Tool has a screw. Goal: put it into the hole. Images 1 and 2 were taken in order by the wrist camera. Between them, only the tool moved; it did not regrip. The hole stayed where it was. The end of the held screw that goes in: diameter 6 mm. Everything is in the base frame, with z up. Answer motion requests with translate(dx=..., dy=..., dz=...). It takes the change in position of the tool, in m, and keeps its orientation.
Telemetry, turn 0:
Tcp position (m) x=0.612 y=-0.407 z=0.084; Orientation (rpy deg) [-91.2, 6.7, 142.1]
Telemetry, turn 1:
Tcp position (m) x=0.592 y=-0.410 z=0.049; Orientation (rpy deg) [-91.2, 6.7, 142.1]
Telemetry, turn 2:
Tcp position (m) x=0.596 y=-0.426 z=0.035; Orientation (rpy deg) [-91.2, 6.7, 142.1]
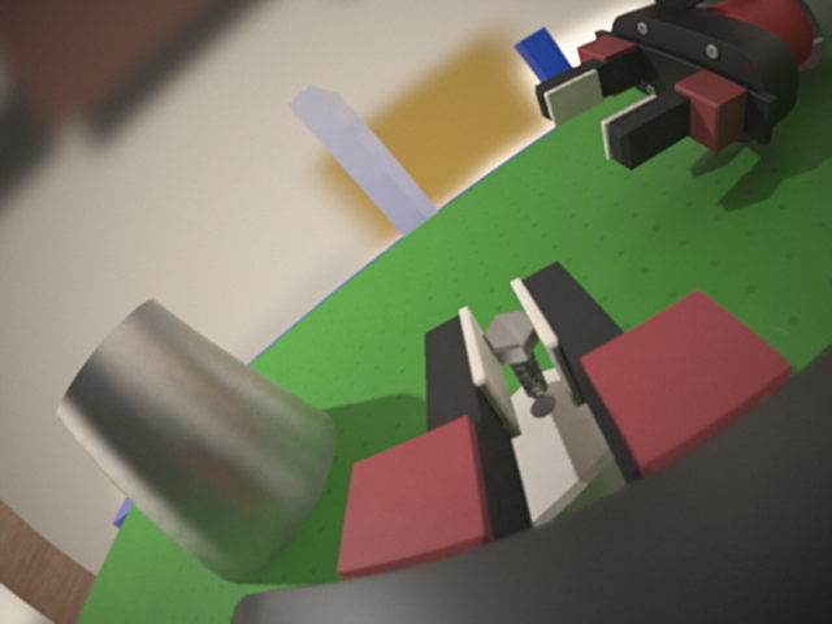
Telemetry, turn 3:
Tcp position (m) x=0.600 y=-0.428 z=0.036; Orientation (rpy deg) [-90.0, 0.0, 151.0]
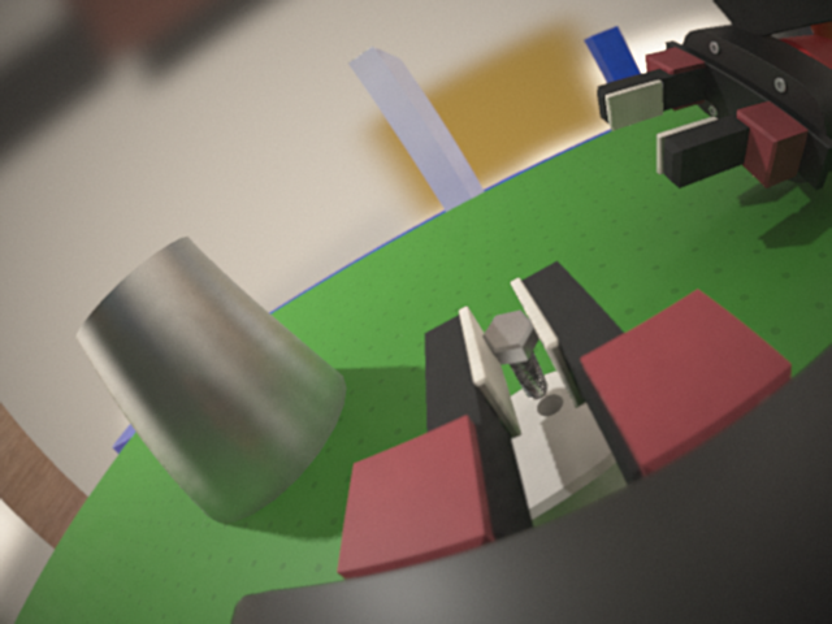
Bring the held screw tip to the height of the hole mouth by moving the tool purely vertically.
translate(dx=0.000, dy=0.000, dz=-0.003)
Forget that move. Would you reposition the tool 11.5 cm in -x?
translate(dx=-0.115, dy=0.000, dz=0.000)
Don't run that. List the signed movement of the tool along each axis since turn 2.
x=0.004 y=-0.002 z=0.001
